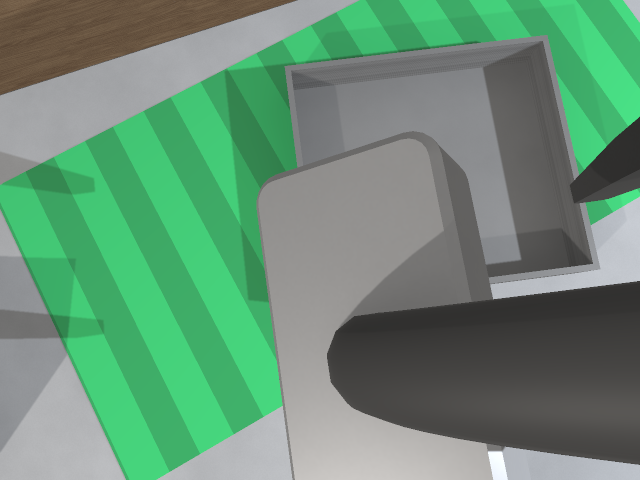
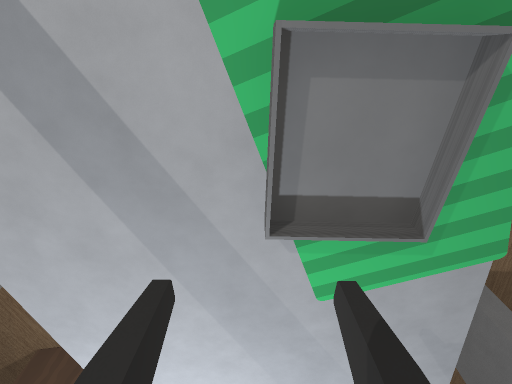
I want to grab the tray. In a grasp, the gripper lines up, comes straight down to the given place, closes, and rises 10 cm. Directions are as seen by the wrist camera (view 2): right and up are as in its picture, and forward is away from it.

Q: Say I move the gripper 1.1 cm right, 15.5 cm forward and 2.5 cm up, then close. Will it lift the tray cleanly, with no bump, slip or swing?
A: Yes
